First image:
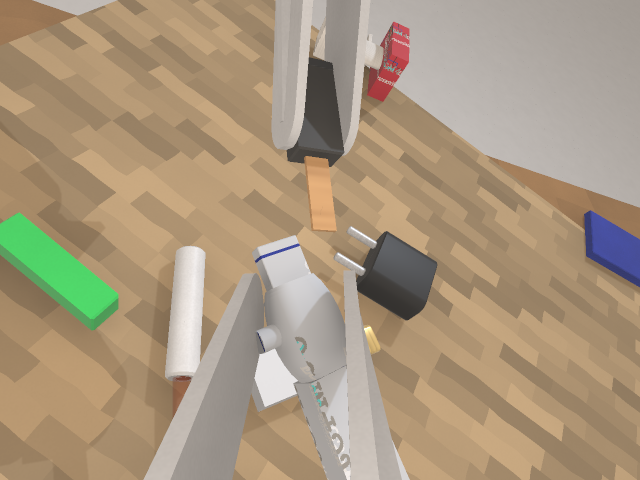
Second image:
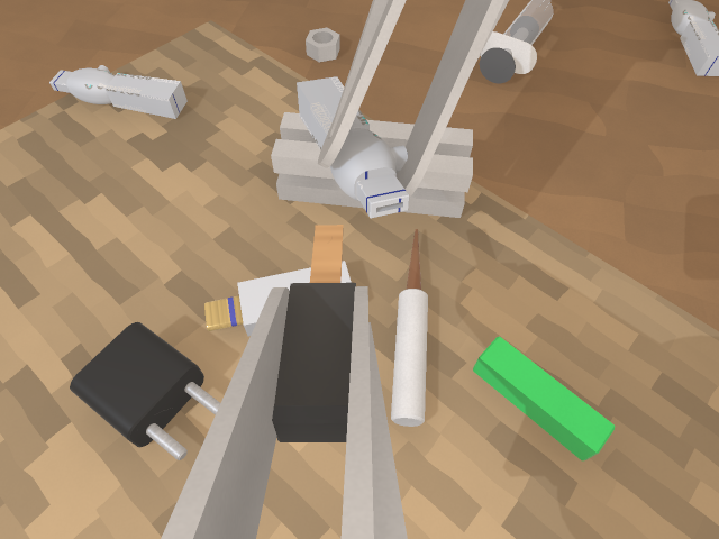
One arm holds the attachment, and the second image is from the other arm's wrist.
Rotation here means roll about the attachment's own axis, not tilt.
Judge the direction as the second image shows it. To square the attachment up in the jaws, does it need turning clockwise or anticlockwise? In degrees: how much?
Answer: Clockwise, 29.4°

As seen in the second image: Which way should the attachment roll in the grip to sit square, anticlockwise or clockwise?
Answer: Clockwise

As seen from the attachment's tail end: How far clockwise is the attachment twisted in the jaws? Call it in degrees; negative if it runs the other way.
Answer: 29.4

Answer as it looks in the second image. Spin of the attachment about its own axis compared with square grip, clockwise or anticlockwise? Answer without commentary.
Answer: Anticlockwise
